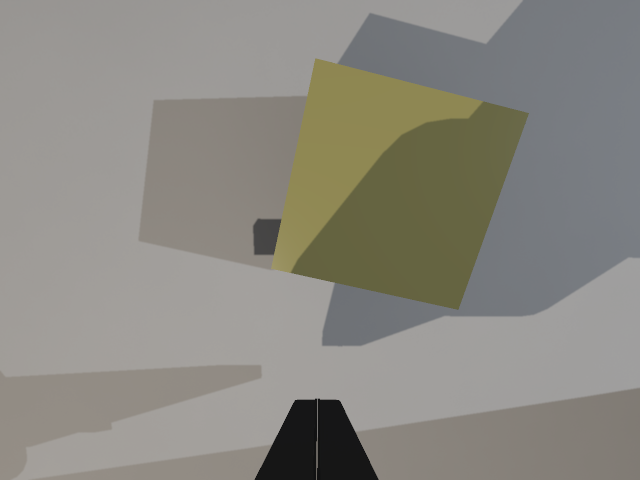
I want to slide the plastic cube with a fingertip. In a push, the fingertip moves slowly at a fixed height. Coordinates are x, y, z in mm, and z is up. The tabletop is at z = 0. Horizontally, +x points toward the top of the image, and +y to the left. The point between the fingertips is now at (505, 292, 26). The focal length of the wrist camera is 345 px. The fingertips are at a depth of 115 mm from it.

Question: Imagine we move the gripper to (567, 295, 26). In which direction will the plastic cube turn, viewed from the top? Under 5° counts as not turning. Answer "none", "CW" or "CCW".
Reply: CW
